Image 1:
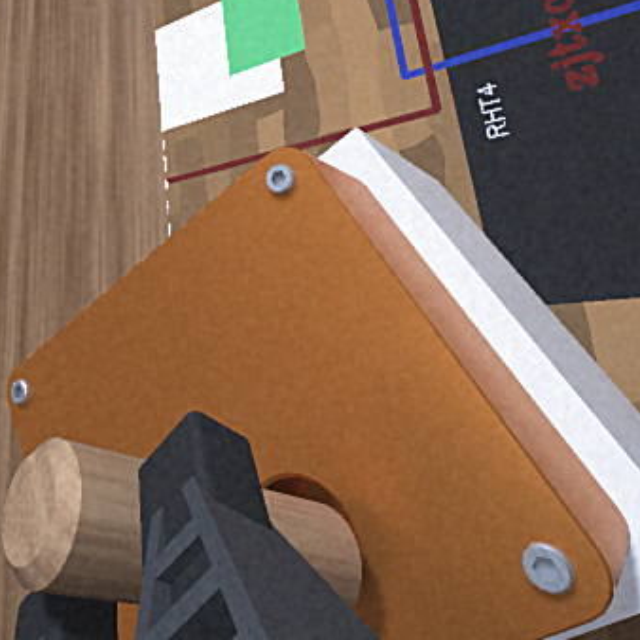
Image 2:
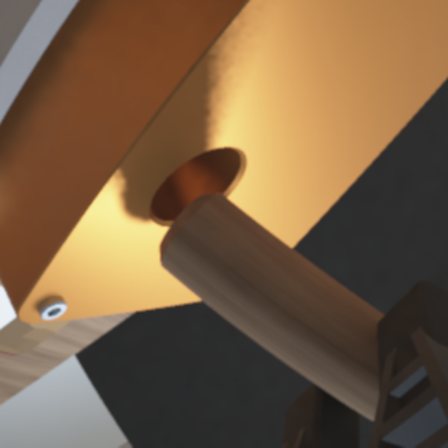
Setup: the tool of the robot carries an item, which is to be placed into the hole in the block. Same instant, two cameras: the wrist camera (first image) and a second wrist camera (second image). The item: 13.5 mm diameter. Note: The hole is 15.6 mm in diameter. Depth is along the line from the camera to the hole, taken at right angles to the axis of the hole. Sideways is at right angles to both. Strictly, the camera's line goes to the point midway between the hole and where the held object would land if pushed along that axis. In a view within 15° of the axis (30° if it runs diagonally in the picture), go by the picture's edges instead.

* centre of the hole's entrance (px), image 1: (299, 540)
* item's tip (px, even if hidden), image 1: (324, 563)
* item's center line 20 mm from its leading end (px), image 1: (210, 541)
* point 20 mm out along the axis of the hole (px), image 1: (222, 577)
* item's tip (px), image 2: (182, 222)
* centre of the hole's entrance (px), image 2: (199, 188)
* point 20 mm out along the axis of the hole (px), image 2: (283, 296)
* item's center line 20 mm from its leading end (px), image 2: (296, 312)
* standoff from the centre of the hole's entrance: 3.2 mm
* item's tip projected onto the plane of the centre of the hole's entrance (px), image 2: (170, 205)
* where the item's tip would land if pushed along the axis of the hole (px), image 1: (335, 557)
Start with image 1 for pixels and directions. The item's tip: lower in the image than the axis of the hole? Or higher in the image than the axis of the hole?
lower
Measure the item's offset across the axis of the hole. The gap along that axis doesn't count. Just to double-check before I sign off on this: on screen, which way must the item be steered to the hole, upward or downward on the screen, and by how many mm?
Upward, 3.5 mm
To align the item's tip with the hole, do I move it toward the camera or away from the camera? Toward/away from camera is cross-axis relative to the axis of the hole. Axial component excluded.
away
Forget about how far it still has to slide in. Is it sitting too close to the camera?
Yes
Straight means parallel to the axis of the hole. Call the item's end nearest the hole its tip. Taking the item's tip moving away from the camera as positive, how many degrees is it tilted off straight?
-5°
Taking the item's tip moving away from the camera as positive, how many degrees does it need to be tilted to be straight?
5°
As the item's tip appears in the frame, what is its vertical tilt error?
Tip tilted down
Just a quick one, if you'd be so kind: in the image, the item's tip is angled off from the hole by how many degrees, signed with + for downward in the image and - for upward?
+20°
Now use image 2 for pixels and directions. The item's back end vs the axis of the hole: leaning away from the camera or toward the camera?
away
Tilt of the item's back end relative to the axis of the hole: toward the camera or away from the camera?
away
